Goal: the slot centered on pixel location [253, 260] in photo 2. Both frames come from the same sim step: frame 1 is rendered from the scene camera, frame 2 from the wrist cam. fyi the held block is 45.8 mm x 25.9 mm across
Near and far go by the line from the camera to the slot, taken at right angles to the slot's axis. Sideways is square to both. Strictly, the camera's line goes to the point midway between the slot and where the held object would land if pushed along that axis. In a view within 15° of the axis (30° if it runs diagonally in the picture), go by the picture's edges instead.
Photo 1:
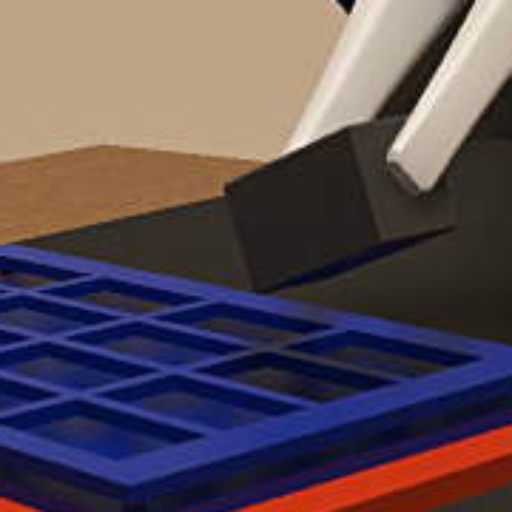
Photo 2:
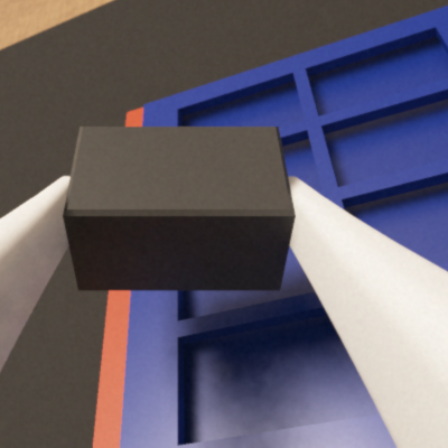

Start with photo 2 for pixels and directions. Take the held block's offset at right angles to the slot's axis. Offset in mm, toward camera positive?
4.6 mm

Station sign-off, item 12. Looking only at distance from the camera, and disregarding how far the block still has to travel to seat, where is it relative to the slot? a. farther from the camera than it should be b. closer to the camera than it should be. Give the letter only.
b

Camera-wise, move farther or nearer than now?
Farther

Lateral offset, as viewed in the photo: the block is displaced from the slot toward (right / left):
Left

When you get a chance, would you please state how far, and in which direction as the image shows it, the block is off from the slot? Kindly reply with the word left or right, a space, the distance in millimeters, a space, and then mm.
left 14.1 mm

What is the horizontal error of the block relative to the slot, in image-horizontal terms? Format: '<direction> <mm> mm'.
left 14.1 mm

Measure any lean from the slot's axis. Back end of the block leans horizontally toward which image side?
Right
